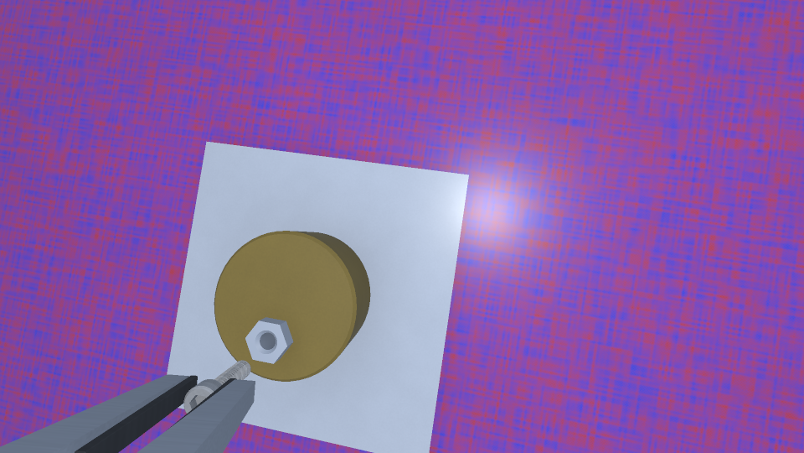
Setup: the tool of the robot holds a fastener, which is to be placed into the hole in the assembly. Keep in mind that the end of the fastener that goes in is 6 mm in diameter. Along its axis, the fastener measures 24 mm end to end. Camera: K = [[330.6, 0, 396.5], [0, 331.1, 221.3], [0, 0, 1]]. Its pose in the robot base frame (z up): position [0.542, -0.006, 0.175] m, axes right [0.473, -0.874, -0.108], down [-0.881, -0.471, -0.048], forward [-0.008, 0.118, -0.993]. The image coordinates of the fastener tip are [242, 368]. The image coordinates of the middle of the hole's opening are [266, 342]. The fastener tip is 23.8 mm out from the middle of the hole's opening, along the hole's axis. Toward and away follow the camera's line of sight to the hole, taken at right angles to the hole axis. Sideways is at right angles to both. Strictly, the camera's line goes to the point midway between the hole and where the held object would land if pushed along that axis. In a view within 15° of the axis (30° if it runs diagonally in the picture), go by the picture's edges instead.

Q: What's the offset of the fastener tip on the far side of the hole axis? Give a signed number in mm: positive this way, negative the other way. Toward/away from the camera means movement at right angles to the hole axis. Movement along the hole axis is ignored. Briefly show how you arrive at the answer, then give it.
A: Tip at [242, 368], hole at [266, 342]
Gap along the axis ≈ 23.8 mm
Pushed straight in, it lands at [275, 346]
Its miss has a component of 6.5 px toward the camera
Scale that way ≈ 2.35 px/mm
Offset = 6.5 / 2.35 = 2.8 mm
Answer: -2.8

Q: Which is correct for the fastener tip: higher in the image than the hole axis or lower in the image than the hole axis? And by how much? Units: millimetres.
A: lower, 3.5 mm

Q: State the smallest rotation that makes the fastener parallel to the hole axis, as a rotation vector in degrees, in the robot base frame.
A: [-4, -2, 0]

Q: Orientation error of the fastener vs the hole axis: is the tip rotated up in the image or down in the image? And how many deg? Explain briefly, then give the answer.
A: Tip at [242, 368]
10 mm back along its center line: [226, 381]
If it were straight, that would be at [224, 381]
The difference has a component of 1.7 px down in the image
At about 3.28 px/mm, that's 1.7 / 3.28 = 0.5 mm
Its tail end leans asin(0.5 / 10) = 3° that way, so its tip points up in the image
Answer: up, 3 degrees

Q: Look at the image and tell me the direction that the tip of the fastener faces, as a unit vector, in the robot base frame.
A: [-0.03, 0.08, -1.00]

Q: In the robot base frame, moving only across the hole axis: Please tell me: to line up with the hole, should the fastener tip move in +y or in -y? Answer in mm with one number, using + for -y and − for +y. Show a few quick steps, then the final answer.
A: Move down in the image ≈ -3.5 mm, along [-0.47, -0.88, 0.00]
Move away from the camera ≈ 2.8 mm, along [-0.88, 0.47, 0.00]
y: -3.5 × -0.88 + 2.8 × 0.47 = 4.4 mm
Answer: -4.4

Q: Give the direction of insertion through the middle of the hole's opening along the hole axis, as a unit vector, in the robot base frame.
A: [0.00, 0.00, -1.00]

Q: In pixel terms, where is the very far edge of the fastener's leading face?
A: [235, 373]

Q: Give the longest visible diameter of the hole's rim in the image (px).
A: 17 px

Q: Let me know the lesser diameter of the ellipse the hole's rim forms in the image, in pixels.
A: 16 px

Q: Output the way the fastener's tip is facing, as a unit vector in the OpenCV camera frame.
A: [0.02, 0.04, 1.00]

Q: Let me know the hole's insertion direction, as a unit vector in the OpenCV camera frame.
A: [0.11, 0.05, 0.99]
